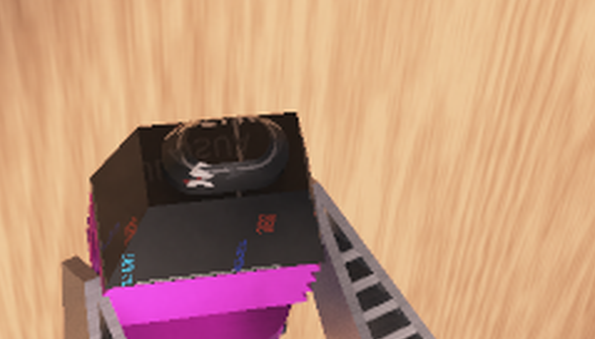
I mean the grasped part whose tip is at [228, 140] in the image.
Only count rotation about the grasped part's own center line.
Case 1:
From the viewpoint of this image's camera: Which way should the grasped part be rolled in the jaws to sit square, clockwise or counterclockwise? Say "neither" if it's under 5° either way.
Counterclockwise
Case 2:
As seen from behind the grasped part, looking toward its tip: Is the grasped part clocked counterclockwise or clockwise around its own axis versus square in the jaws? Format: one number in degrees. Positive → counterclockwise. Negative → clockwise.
18
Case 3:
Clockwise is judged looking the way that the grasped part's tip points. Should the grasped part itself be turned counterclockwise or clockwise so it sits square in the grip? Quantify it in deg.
Clockwise, 18°
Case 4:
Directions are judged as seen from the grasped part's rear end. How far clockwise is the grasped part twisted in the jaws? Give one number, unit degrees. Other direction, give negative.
-18
